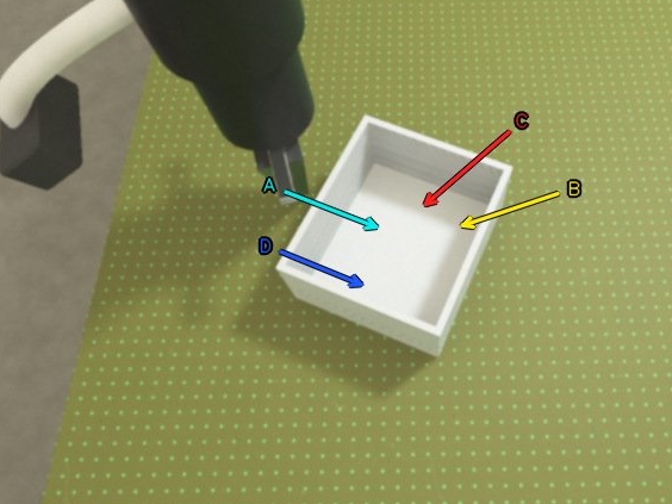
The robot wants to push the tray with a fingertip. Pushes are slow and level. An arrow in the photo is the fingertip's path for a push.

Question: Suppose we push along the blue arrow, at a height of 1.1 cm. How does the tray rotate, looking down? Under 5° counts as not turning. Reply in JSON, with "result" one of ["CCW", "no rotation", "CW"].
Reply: {"result": "CCW"}
